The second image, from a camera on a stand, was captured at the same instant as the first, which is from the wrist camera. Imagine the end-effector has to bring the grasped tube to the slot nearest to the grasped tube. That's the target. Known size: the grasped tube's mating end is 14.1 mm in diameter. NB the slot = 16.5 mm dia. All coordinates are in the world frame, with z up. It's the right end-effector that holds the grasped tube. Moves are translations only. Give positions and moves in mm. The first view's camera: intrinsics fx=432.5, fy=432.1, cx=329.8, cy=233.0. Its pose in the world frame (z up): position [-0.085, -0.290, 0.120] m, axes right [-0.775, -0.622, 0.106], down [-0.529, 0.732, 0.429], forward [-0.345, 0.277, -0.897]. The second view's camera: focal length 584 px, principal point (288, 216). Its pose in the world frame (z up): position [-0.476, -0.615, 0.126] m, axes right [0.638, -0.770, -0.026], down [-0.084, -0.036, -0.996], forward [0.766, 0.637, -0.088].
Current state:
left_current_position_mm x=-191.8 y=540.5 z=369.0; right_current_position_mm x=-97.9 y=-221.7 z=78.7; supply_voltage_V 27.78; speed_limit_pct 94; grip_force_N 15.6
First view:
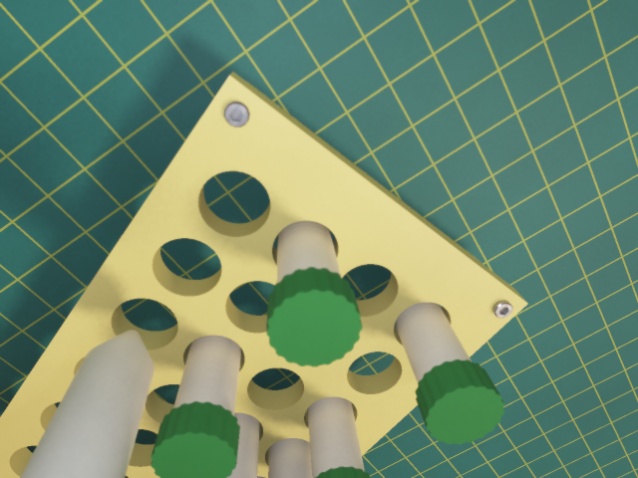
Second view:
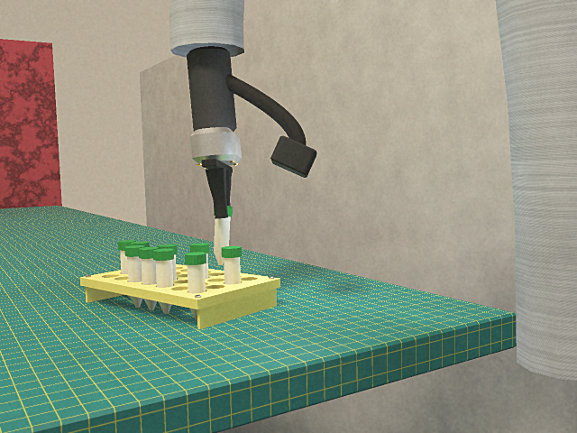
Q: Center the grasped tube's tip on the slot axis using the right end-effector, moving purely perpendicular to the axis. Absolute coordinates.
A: x=-100.1 y=-219.0 z=78.7
